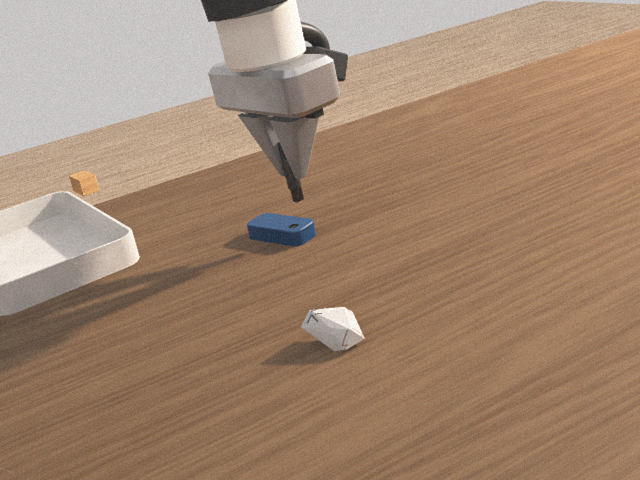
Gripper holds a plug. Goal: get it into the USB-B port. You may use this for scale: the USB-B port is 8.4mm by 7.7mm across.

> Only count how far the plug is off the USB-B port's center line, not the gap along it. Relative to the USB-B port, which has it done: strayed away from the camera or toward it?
away
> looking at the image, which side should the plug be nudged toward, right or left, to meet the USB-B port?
left
